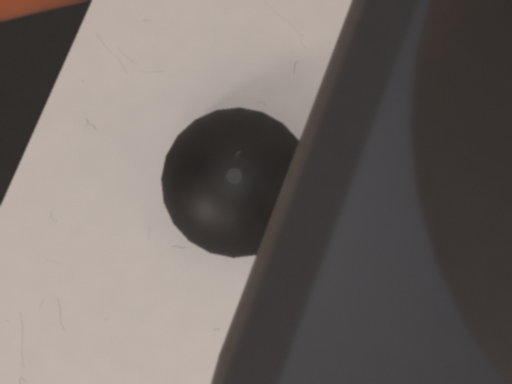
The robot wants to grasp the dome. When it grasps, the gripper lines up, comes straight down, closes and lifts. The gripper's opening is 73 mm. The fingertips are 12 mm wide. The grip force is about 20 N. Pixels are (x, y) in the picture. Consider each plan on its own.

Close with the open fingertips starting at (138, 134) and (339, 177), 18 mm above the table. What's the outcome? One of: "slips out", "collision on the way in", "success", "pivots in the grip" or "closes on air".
slips out

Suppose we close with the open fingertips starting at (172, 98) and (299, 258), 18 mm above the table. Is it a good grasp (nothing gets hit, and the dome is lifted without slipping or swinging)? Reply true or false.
false
